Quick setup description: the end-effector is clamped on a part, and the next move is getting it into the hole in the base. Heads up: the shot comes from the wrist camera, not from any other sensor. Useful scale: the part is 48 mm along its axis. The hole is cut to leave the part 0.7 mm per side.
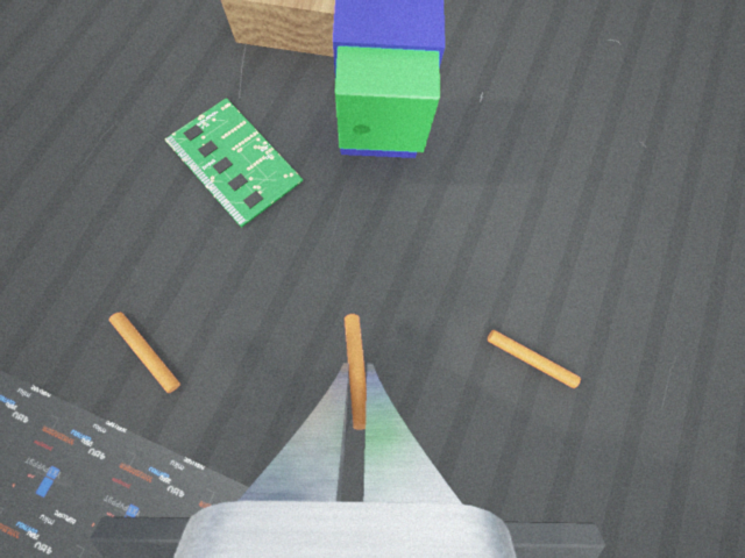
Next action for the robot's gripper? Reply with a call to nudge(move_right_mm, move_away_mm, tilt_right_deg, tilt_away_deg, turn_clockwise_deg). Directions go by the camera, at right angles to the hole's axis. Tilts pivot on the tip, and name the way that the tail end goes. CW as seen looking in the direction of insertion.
nudge(1.3, -26.5, -7, 24, 0)
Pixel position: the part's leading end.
(351, 318)
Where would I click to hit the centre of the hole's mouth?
(361, 130)
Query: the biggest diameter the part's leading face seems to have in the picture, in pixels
14 px
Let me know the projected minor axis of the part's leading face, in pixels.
7 px
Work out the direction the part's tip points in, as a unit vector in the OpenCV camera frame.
[-0.11, -0.79, 0.61]
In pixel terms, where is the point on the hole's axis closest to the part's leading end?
(355, 308)
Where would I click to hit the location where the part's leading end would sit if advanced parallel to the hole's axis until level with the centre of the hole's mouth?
(357, 163)
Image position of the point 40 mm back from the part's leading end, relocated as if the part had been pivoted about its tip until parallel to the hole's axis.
(348, 411)
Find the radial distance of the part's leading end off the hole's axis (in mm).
26.5 mm
